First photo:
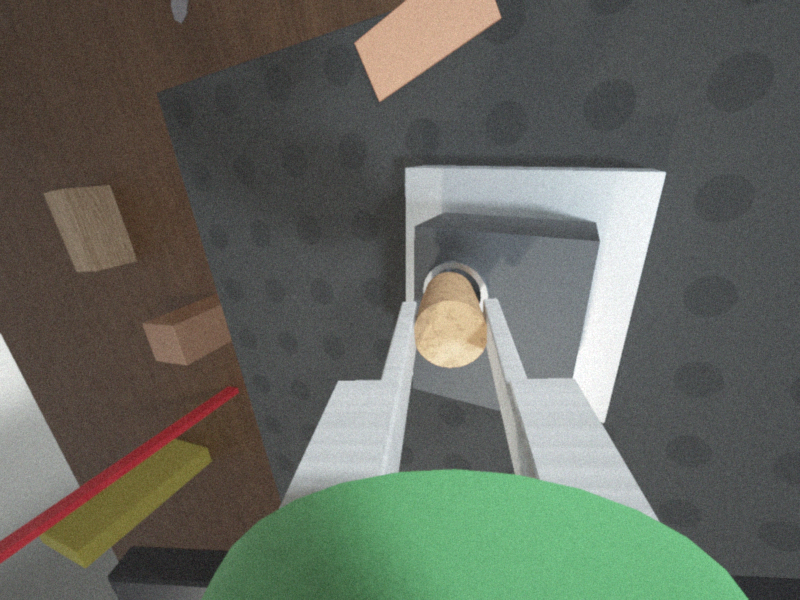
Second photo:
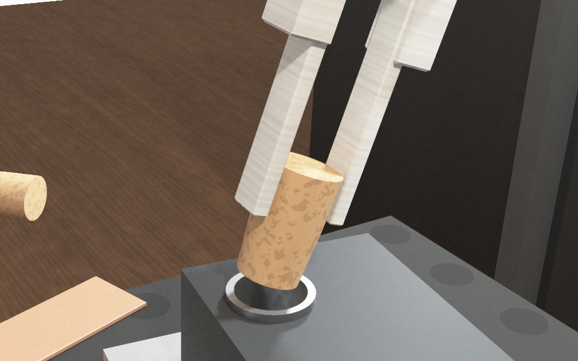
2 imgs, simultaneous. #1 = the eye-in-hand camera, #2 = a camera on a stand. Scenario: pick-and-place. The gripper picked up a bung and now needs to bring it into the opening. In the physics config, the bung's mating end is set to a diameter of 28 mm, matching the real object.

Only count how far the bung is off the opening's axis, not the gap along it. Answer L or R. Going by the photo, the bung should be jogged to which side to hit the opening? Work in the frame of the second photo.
R

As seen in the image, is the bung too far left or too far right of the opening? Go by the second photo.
Too far left

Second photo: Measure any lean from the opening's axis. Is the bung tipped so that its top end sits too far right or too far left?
right

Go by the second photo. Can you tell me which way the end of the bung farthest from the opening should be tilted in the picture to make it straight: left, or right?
Left

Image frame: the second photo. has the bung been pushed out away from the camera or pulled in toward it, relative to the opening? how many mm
pushed out away from the camera, 1 mm

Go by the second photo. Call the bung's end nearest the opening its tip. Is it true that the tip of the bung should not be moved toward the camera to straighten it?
Yes
